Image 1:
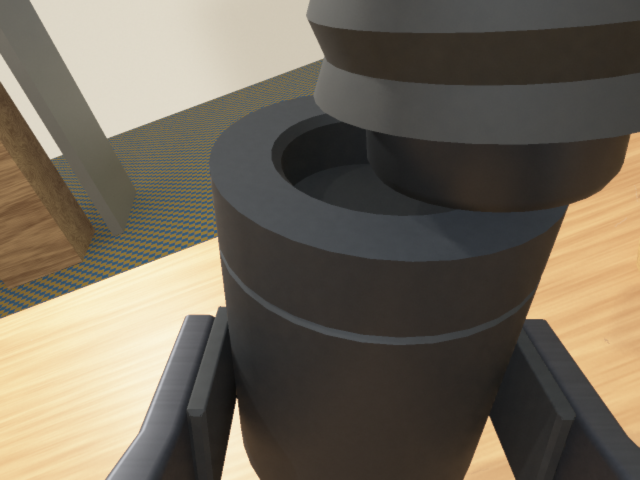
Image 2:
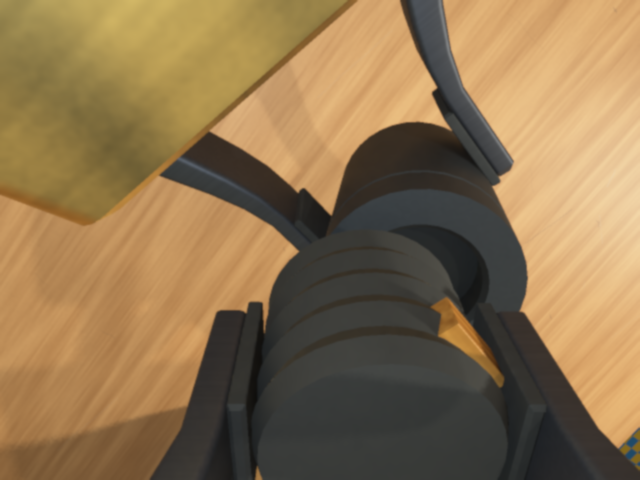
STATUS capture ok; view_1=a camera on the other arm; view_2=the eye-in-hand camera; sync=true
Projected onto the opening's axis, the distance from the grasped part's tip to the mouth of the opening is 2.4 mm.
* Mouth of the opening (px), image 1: (385, 152)
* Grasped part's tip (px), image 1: (485, 159)
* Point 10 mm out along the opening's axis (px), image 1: (399, 31)
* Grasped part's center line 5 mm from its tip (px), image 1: (491, 92)
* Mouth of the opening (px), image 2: (418, 285)
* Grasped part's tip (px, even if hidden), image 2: (357, 289)
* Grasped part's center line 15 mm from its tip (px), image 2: (367, 359)
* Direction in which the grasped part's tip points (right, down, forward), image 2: [-0.01, -0.46, 0.89]
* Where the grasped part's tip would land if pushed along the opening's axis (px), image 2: (359, 280)
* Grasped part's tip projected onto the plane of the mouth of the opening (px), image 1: (478, 187)
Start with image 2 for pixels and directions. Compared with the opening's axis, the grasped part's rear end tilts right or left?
Right
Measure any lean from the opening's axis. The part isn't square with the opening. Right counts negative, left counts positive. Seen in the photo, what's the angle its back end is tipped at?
-8°
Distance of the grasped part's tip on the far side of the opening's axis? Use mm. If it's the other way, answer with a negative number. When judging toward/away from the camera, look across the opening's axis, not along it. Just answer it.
-0.6
